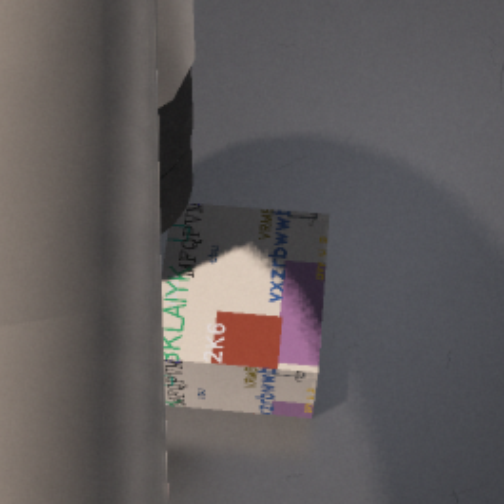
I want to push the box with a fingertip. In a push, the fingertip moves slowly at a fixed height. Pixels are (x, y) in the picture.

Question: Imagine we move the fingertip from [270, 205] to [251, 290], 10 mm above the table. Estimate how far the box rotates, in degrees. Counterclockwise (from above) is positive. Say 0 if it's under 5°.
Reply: 0
